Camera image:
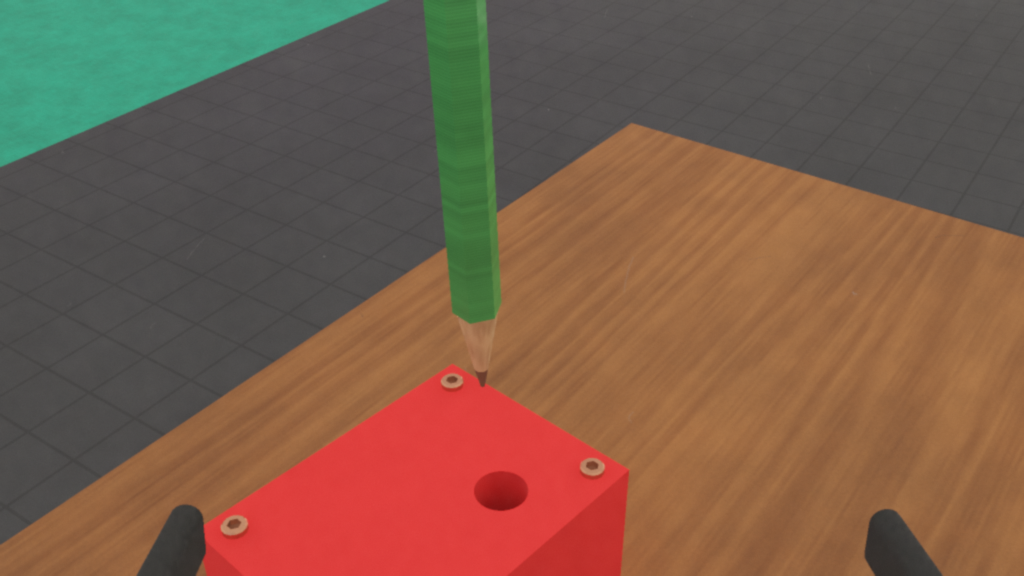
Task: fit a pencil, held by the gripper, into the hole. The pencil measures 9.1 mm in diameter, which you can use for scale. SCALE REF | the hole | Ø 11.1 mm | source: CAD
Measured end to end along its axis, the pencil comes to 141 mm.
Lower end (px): [482, 385]
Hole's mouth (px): [501, 490]
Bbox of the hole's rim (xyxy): [474, 471, 528, 510]
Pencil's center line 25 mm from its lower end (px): [475, 283]
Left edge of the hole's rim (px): [473, 491]
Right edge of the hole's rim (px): [528, 489]
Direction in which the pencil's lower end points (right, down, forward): [0.03, 0.78, 0.63]
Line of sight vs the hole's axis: 44.4 degrees
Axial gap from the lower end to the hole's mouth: 25.3 mm
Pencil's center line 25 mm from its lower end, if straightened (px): [479, 276]
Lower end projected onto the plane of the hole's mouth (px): [485, 480]
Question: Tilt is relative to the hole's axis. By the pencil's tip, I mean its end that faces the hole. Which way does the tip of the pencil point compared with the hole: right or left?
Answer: Right
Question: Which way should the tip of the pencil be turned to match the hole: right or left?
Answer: Left
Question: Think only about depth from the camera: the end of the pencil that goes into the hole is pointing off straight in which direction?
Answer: Away from the camera
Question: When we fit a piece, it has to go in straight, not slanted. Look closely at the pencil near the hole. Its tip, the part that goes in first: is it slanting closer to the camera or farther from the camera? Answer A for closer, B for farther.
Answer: B
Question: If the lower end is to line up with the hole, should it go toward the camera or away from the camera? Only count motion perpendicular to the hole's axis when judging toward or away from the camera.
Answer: Toward
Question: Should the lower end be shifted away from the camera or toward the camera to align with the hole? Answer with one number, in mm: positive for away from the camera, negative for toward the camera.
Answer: -3.0
